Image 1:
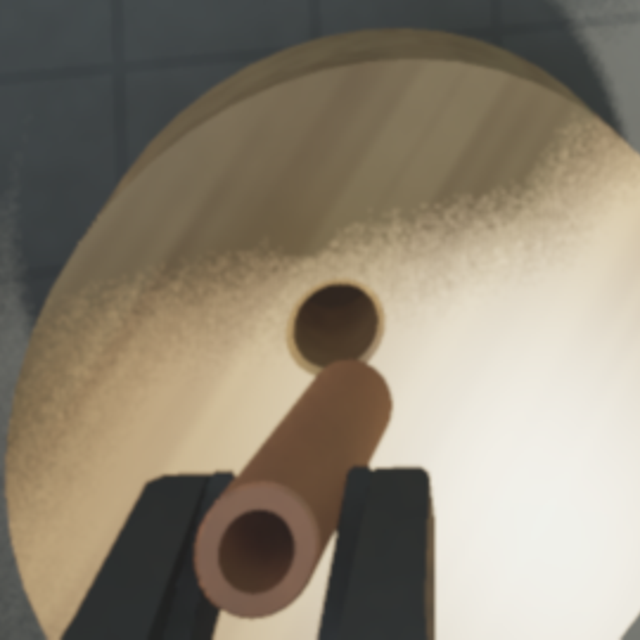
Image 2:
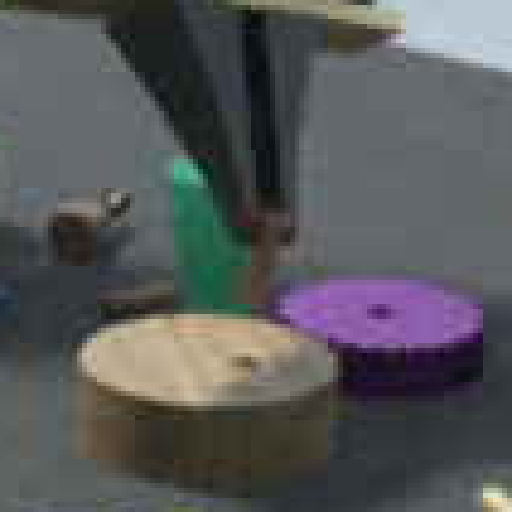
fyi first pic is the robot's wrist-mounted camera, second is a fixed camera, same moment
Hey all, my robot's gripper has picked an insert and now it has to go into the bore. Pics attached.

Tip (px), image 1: (347, 408)
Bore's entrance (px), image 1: (336, 328)
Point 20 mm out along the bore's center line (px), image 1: (337, 447)
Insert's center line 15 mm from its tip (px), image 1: (292, 494)
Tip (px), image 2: (247, 302)
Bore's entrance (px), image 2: (247, 362)
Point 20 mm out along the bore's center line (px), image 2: (251, 278)
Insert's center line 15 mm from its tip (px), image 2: (267, 240)
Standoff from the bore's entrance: 14.3 mm
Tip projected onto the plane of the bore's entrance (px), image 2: (244, 362)
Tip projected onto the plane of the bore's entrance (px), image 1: (345, 328)

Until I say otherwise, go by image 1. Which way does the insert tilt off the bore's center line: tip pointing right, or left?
Right

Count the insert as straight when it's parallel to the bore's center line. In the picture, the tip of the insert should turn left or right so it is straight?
left

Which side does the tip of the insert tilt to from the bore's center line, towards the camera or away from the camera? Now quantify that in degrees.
8.5 degrees away

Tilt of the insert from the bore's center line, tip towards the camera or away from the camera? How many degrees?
8.5 degrees away

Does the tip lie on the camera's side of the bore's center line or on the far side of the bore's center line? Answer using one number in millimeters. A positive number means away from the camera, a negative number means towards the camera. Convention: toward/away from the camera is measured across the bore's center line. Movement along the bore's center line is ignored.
0.1
